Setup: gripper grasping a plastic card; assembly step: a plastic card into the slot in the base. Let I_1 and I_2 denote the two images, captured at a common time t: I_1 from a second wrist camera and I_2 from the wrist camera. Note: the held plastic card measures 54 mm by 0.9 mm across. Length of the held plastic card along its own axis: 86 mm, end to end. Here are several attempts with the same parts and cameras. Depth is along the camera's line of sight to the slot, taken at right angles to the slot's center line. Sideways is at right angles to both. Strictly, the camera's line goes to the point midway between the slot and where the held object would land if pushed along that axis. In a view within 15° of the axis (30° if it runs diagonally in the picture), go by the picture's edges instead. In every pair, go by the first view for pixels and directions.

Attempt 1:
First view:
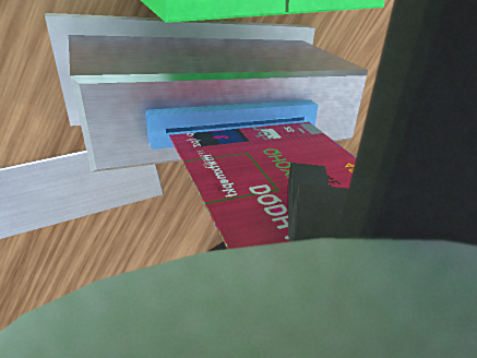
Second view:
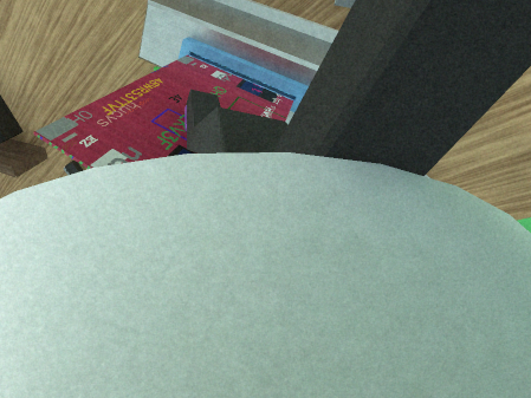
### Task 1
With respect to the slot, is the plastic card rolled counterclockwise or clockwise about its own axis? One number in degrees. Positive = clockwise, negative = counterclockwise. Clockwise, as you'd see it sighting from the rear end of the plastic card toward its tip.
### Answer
0
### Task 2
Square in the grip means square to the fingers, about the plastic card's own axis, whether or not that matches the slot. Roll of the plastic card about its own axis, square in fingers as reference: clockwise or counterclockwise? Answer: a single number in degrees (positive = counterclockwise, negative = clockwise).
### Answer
0
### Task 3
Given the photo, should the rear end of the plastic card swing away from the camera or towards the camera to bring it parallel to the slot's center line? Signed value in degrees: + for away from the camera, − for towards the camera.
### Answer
0
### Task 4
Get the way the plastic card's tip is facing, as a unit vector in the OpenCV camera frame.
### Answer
[-0.46, -0.52, 0.72]

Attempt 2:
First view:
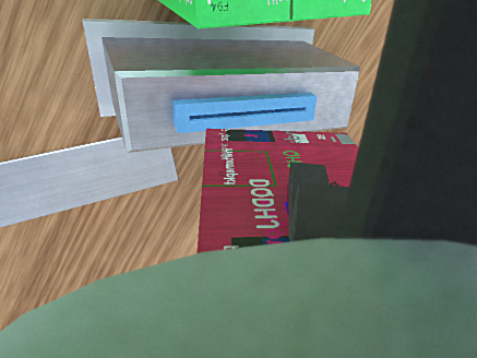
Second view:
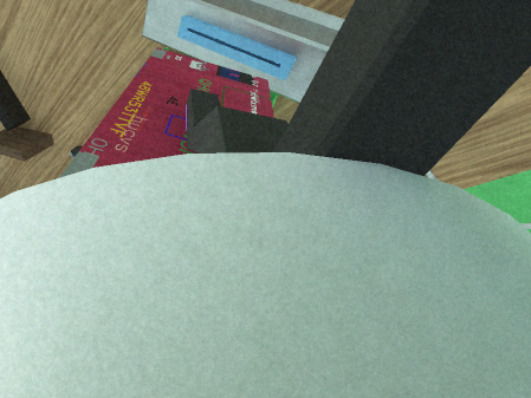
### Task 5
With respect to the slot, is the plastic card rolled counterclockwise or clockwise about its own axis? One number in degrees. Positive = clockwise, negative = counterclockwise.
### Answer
0
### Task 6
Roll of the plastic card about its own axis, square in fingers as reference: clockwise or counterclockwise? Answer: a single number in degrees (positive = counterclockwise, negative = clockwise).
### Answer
0
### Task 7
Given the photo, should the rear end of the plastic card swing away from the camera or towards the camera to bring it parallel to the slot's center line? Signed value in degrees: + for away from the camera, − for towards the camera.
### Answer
15
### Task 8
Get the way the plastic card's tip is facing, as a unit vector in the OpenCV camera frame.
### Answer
[-0.17, -0.52, 0.84]

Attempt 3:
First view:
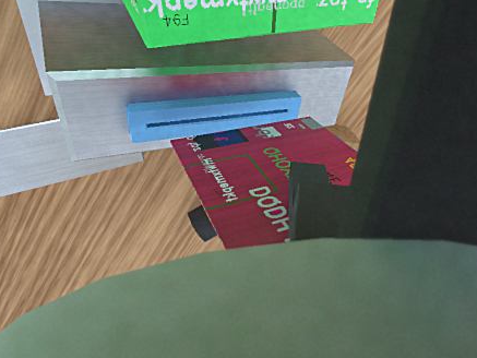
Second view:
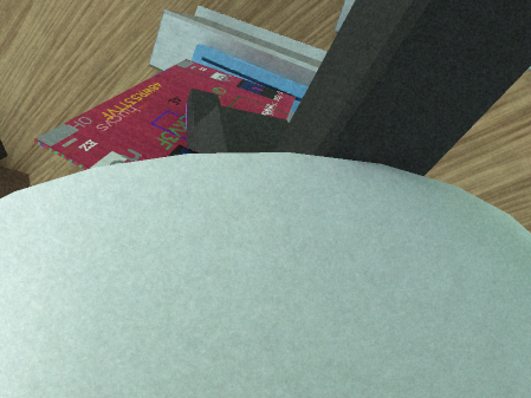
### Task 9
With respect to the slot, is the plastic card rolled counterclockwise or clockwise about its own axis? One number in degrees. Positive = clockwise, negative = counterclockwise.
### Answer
-4
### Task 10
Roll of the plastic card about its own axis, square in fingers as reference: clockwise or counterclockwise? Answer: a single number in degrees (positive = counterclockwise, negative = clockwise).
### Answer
4
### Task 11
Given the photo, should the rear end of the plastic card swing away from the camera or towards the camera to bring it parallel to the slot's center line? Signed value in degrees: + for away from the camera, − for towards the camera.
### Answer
10
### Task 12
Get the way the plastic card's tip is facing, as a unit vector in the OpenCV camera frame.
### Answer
[-0.46, -0.52, 0.72]

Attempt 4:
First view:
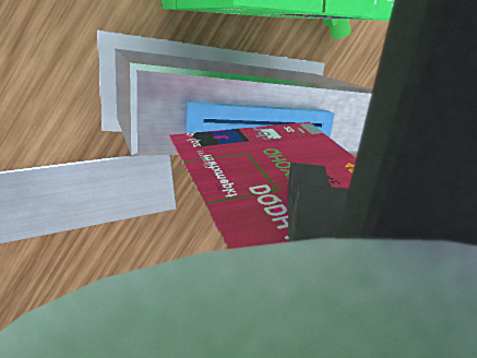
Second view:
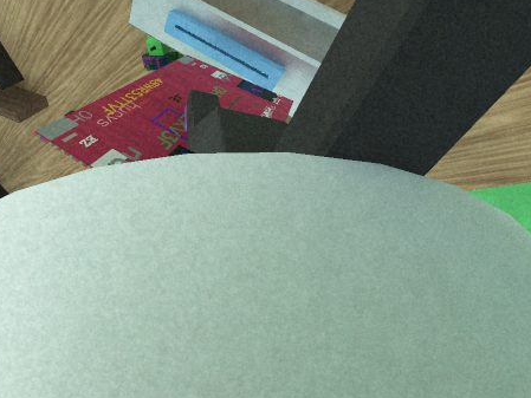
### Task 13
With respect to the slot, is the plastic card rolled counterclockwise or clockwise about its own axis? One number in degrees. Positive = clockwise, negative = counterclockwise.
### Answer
-7
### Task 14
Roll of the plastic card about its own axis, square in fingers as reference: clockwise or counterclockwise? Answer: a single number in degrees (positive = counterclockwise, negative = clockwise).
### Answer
0
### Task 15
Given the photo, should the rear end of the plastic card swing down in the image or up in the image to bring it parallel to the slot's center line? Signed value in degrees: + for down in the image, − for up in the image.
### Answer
-8
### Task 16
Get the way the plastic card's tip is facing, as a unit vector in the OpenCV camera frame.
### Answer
[-0.46, -0.52, 0.72]

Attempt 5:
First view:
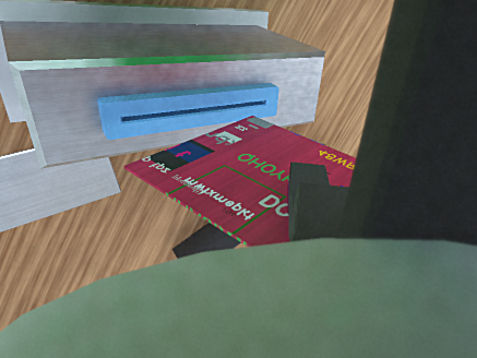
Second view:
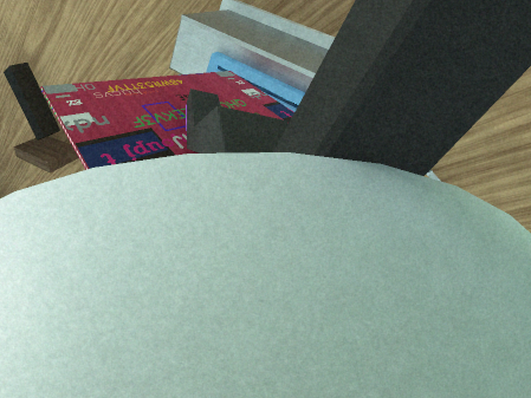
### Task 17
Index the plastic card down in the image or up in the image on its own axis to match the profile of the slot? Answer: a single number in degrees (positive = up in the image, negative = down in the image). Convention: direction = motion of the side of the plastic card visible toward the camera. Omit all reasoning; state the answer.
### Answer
2
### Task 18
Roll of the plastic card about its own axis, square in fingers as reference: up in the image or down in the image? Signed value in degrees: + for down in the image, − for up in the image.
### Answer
2
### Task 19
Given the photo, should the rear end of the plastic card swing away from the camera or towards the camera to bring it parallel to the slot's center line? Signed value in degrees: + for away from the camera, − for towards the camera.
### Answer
-13
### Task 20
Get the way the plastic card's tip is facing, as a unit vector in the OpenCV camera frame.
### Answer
[-0.80, -0.40, 0.44]
